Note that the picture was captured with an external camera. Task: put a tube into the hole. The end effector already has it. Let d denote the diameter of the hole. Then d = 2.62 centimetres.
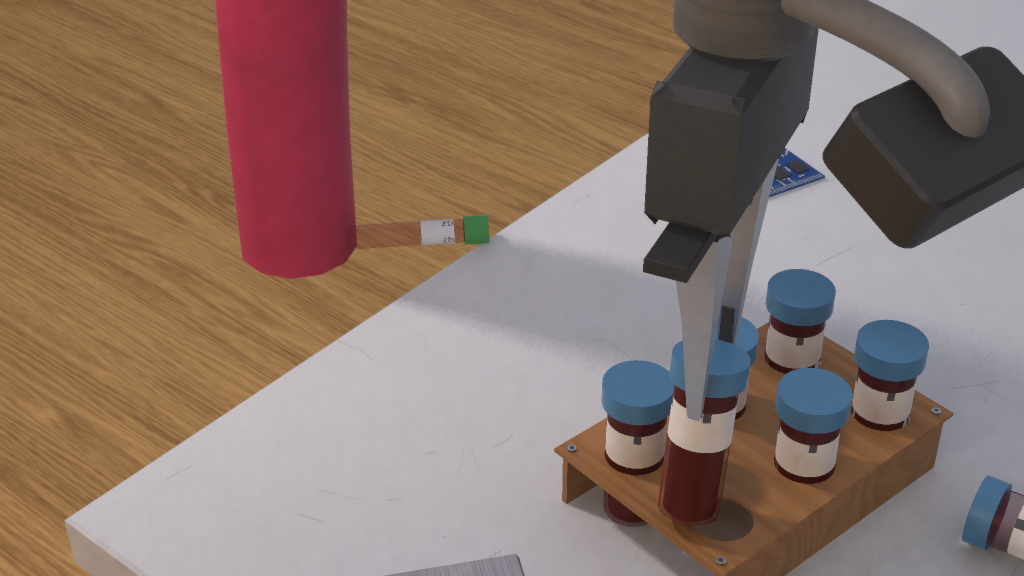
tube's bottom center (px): (688, 509)
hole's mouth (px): (722, 518)
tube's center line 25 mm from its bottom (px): (696, 457)
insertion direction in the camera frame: [0.01, 0.81, 0.59]
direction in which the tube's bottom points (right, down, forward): [-0.07, 0.90, 0.44]
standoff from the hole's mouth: 4.4 mm
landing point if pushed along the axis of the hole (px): (687, 517)
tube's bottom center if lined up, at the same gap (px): (722, 510)

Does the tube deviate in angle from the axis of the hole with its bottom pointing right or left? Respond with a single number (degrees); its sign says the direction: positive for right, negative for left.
-3

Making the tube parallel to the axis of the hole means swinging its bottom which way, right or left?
right

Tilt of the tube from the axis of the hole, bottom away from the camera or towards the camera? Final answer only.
towards

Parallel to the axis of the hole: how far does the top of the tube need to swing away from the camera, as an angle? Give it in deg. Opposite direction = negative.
-10
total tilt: 11 degrees
